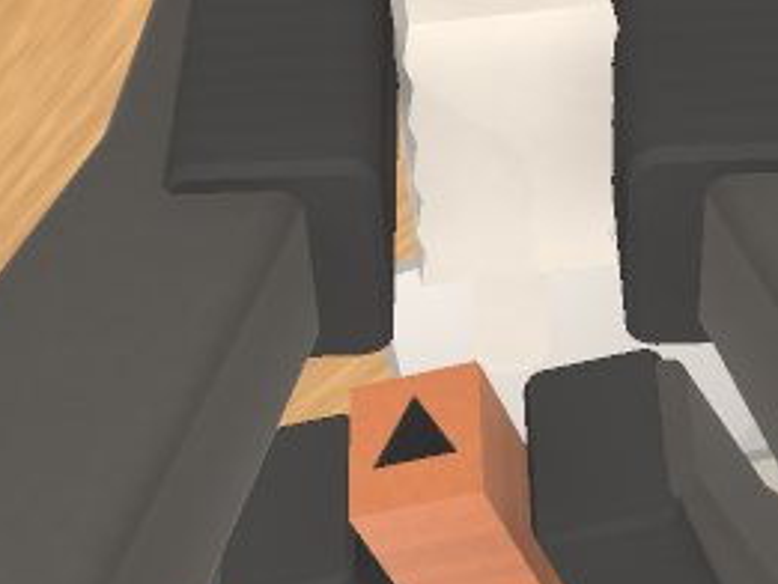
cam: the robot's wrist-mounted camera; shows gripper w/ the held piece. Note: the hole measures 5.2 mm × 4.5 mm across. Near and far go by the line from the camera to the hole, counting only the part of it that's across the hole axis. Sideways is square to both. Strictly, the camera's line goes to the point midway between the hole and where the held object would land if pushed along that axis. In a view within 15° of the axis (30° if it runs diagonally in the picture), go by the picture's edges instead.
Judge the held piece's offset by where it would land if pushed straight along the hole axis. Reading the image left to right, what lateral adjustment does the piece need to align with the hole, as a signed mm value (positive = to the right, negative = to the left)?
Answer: -7 mm
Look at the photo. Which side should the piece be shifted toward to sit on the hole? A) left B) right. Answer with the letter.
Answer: A
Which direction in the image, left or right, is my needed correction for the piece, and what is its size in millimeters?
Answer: Left, 7 mm
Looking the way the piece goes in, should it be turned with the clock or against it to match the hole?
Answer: With it
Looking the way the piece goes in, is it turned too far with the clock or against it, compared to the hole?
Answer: Against it
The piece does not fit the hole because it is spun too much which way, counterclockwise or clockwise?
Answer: counterclockwise
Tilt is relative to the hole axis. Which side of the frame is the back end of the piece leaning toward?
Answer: Right
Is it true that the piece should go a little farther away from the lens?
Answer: Yes
